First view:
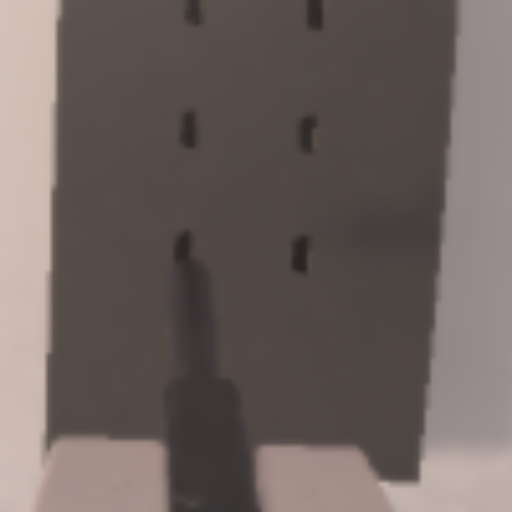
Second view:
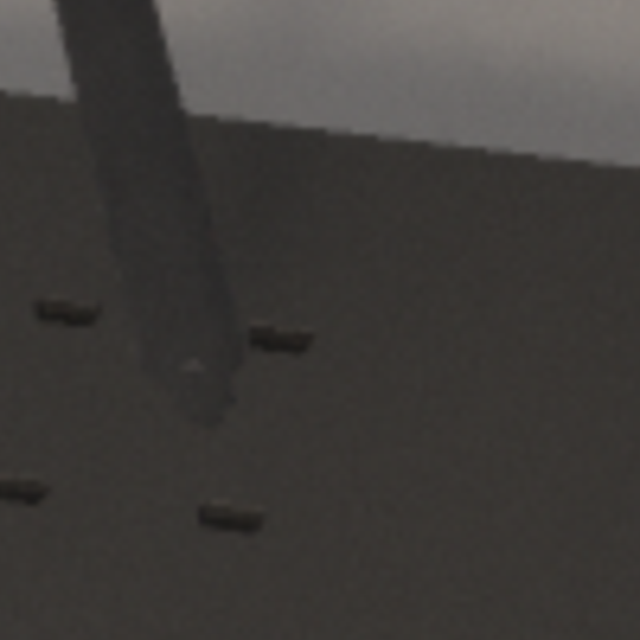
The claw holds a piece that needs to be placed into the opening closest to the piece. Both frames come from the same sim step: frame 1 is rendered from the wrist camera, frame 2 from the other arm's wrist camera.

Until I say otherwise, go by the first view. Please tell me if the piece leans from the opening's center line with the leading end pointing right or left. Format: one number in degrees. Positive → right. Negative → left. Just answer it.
0.0
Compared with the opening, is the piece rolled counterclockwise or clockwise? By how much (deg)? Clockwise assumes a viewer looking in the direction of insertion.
Can't tell exactly from this view: somewhere between 18.0° clockwise and 10.0° counterclockwise. I'd look again from closer, or from another side.
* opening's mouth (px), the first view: [183, 249]
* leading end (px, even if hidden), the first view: [186, 271]
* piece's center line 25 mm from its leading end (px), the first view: [192, 335]
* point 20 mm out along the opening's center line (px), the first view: [188, 294]
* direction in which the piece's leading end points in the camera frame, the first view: [0.07, -0.24, 0.97]
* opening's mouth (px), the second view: [230, 517]
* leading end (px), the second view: [207, 424]
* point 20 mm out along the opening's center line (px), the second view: [184, 327]
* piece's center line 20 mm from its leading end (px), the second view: [158, 220]
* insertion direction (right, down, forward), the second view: [0.08, 0.37, 0.93]
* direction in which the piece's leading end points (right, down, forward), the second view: [0.08, 0.37, 0.93]
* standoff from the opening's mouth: 10.2 mm
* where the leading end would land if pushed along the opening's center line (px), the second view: [230, 517]
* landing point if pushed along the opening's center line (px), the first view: [183, 249]
